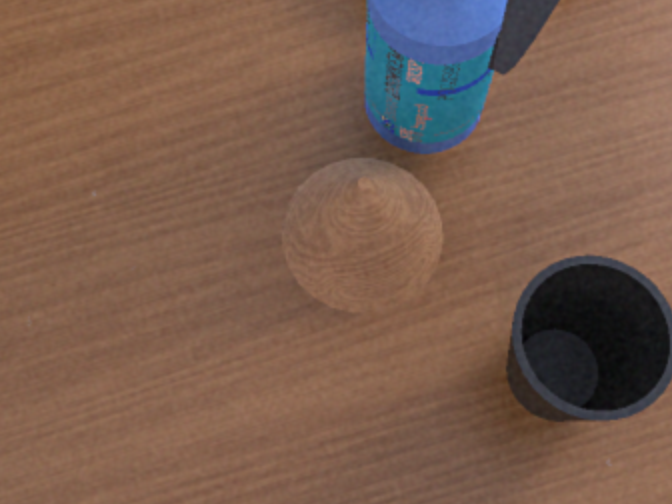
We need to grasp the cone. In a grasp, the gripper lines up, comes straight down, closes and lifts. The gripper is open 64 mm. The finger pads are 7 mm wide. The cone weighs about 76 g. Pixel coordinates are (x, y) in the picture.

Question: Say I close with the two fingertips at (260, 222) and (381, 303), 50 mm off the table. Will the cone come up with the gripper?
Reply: No.
